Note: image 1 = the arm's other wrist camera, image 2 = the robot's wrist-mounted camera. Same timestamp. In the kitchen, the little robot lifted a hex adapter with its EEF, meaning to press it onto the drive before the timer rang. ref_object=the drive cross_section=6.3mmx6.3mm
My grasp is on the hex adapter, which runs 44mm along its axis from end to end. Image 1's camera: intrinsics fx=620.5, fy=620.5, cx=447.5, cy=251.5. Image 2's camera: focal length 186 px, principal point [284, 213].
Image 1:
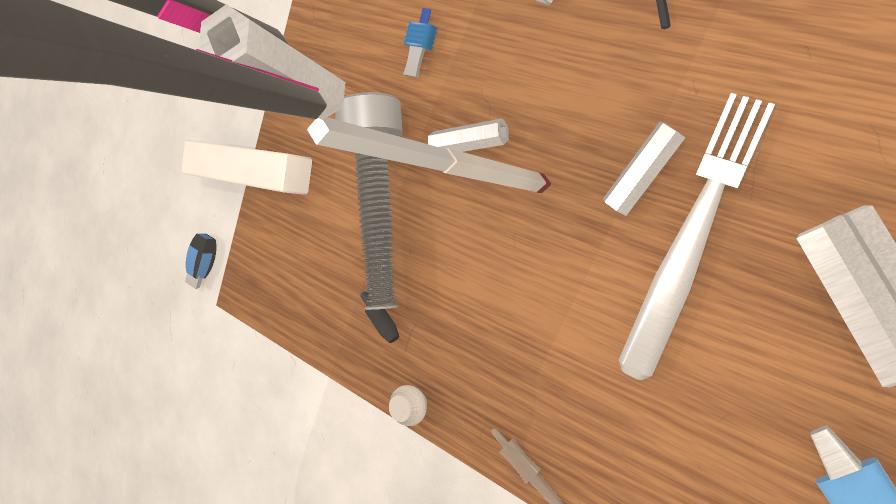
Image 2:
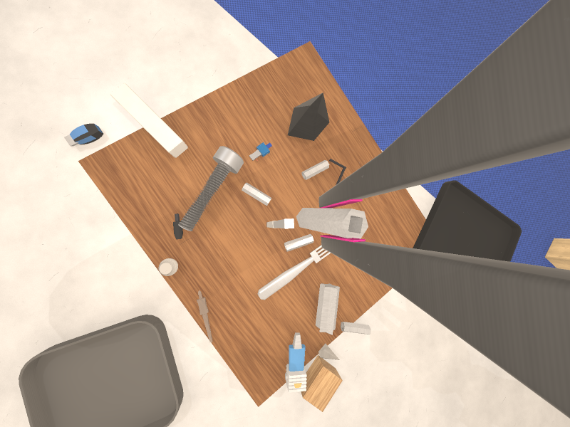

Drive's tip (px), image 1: [318, 129]
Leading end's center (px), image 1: [325, 95]
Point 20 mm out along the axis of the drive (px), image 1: [265, 117]
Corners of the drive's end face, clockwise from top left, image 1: [319, 114], [329, 130], [316, 145], [306, 129]
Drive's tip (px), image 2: [289, 223]
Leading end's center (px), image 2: [305, 218]
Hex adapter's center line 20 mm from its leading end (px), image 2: [323, 220]
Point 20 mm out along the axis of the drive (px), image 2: [296, 223]
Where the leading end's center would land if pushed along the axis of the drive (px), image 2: [304, 218]
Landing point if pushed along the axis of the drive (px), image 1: [334, 98]

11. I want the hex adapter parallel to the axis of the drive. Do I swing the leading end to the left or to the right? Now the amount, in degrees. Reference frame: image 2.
13° right

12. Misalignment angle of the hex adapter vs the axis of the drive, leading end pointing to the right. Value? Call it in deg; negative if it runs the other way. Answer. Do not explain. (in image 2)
-13

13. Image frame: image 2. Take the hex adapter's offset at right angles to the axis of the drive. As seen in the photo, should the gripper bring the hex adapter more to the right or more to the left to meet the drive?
It should bring it more to the left.

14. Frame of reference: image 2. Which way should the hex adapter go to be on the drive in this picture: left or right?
left

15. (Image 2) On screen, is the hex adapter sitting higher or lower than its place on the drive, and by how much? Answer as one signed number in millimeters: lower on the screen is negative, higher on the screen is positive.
+3.4 mm

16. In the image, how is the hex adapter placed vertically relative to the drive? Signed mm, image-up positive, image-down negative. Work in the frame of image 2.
+3.4 mm

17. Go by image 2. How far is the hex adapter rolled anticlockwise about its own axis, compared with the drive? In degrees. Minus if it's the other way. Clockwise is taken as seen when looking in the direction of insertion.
-11

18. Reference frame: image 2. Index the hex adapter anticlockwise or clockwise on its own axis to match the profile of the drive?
Anticlockwise

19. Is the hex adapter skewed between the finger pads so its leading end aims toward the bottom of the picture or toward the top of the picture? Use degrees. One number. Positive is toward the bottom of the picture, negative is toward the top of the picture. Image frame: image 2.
-6

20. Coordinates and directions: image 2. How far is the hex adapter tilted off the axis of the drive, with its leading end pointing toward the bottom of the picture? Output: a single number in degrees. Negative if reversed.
-6

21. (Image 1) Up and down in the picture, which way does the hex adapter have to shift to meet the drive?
Down

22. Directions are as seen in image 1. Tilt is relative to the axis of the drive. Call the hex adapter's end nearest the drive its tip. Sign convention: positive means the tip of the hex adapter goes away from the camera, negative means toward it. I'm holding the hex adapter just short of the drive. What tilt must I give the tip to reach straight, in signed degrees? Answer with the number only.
-12
